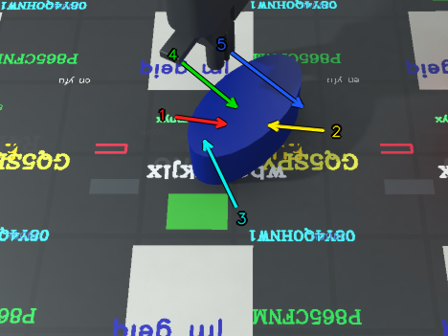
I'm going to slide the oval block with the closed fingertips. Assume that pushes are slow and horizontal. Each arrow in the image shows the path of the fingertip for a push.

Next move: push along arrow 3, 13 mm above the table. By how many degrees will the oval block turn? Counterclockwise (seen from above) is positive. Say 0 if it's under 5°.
-32
